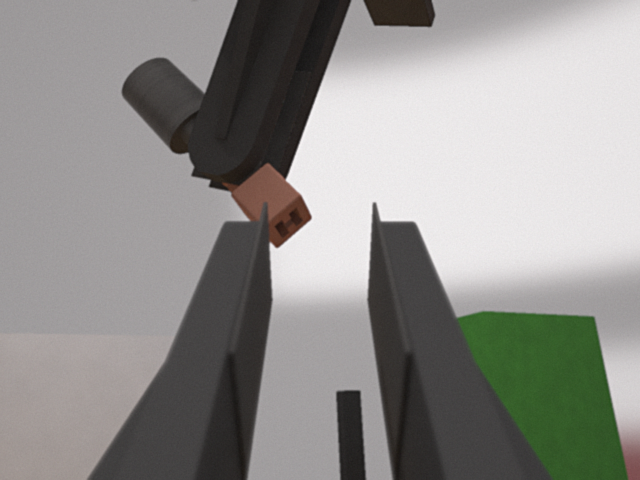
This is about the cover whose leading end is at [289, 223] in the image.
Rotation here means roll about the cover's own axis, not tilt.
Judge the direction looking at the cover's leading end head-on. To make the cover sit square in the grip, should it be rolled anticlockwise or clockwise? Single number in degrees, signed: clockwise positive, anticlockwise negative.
-13
